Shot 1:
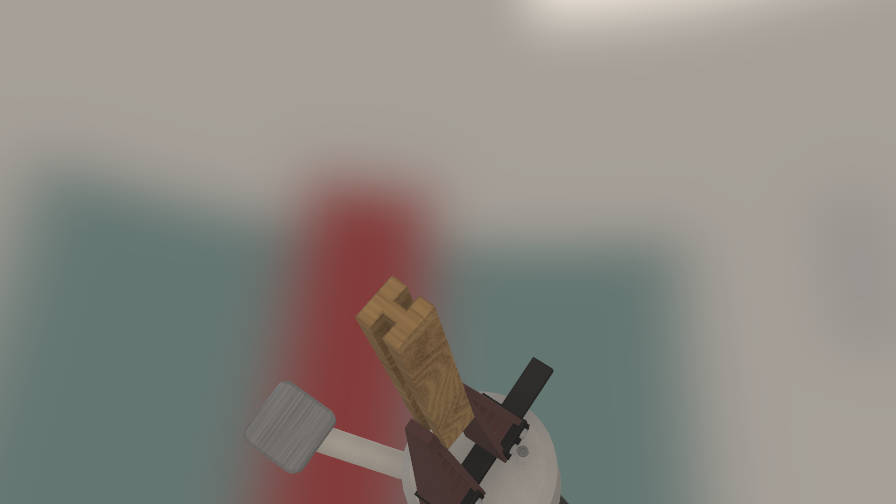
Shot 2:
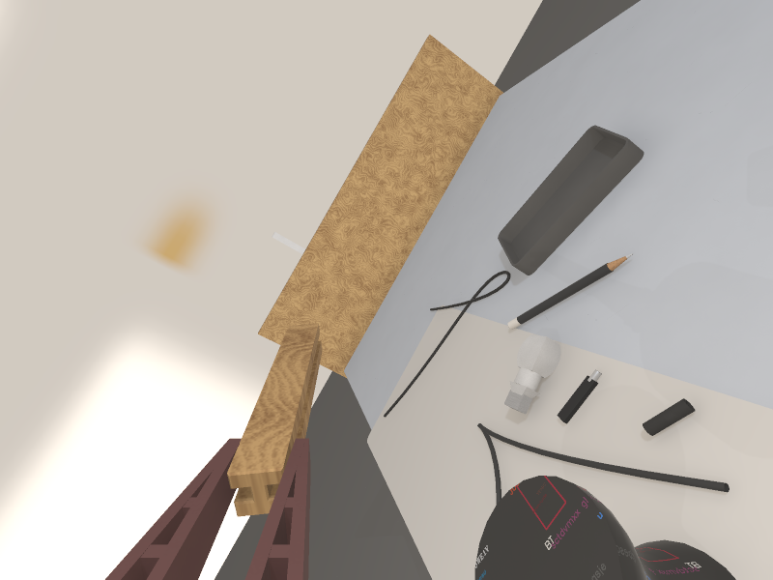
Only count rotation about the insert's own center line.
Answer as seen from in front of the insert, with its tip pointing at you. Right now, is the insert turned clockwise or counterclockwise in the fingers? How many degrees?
4° clockwise
